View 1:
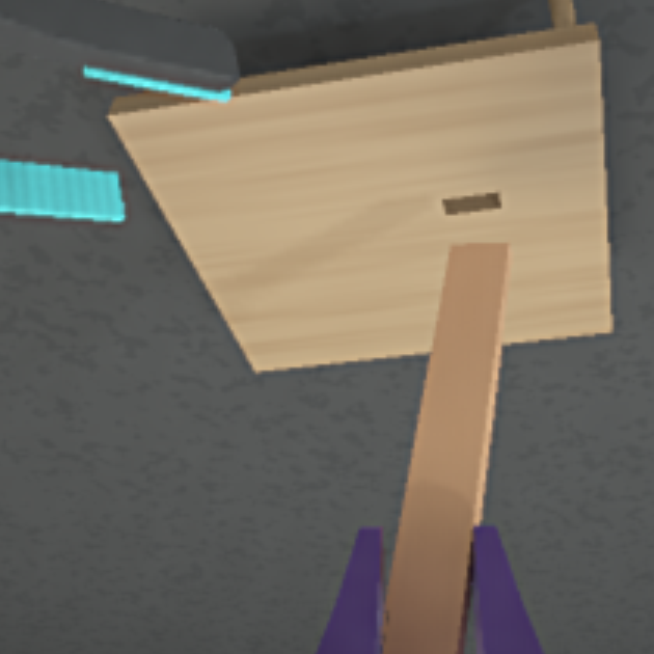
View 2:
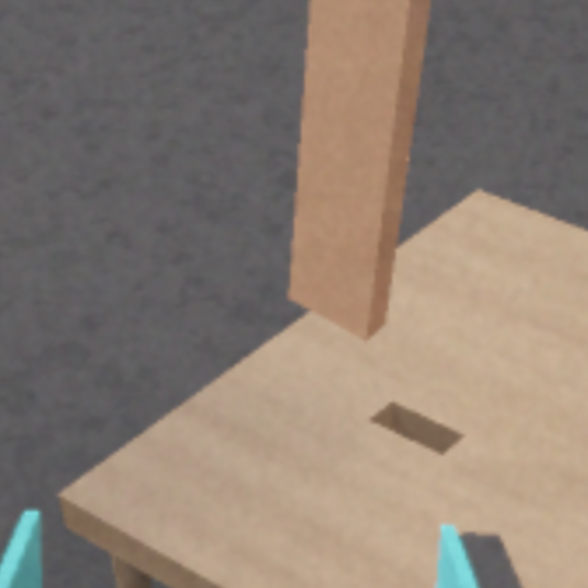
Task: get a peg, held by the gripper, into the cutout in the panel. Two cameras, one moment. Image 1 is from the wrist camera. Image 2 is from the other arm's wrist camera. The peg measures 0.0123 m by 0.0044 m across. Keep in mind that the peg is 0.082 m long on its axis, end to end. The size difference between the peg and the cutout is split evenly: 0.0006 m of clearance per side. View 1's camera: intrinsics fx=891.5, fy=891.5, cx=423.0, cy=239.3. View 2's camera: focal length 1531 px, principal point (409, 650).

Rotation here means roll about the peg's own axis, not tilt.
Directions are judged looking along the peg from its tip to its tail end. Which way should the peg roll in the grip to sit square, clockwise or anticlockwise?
anticlockwise

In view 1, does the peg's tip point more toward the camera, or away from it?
away

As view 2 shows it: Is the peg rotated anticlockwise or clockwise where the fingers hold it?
anticlockwise

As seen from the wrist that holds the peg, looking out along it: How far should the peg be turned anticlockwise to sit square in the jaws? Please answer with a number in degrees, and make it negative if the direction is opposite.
-14

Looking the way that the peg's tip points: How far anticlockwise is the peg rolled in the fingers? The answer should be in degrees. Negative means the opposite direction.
14
